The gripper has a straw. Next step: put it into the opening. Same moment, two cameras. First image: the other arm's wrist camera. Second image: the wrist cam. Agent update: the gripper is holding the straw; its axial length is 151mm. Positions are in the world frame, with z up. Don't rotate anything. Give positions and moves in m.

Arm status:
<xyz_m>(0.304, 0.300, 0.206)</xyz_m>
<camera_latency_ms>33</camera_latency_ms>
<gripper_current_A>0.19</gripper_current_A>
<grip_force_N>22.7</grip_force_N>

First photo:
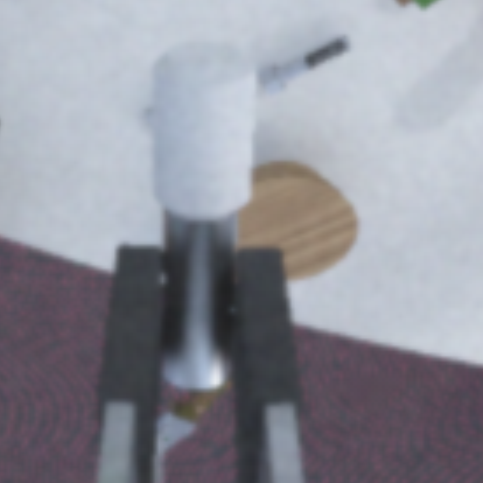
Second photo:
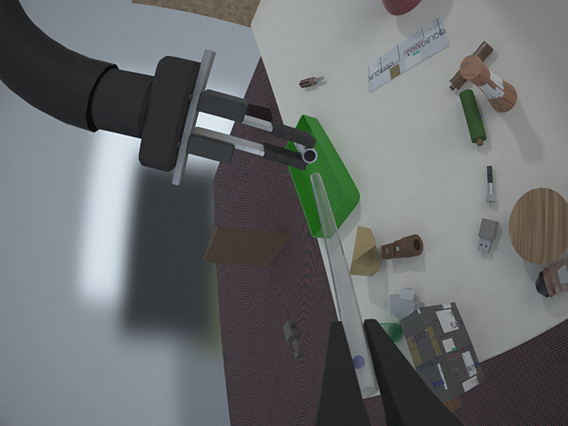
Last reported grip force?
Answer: 22.7 N
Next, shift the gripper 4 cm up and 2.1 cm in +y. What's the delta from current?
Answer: (0.000, 0.021, 0.040)
